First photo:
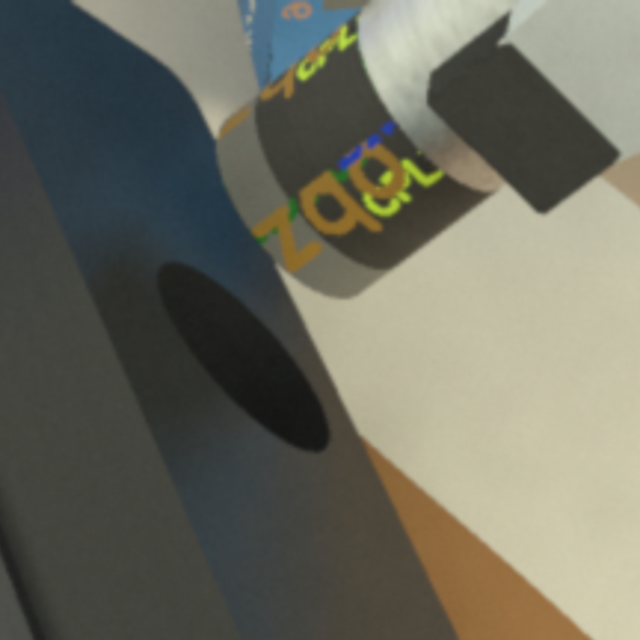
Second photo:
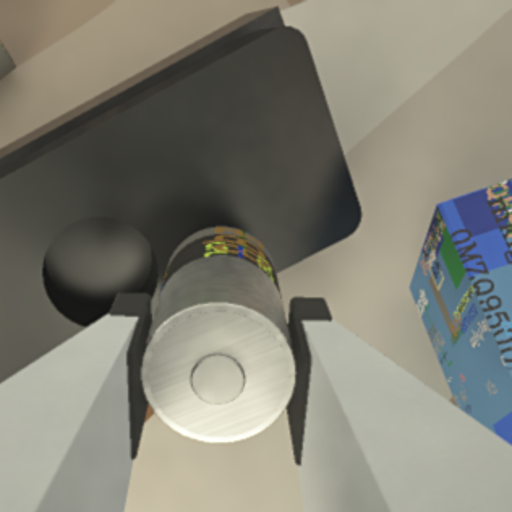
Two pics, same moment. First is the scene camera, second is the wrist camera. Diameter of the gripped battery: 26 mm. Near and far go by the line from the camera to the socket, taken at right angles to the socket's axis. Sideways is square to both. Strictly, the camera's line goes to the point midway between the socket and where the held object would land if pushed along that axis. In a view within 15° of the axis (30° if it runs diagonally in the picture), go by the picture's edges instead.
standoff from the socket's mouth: 0.0083 m
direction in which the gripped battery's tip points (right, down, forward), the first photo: [-0.69, 0.46, 0.56]
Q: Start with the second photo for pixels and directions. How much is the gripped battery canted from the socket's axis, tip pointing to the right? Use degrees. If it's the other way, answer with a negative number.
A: 11
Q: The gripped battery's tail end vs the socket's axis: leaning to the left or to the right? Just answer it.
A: left
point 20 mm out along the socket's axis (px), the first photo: [373, 240]
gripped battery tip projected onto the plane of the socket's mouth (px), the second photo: [214, 271]
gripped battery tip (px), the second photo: [220, 281]
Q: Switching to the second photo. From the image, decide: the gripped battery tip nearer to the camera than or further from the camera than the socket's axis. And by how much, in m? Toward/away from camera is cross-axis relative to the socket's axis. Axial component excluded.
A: further, 0.0093 m
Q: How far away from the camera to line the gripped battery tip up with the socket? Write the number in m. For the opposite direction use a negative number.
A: -0.0093
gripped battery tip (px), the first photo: [292, 207]
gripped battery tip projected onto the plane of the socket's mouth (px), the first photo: [242, 253]
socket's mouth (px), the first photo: [244, 356]
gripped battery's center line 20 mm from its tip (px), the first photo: [415, 111]
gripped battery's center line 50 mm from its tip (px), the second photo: [217, 377]
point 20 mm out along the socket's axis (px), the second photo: [104, 303]
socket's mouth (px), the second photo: [101, 275]
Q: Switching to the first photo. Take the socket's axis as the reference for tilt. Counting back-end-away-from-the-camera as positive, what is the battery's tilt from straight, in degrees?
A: -11 degrees
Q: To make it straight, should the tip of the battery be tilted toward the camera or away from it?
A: The tip should be tilted 11° toward the camera.
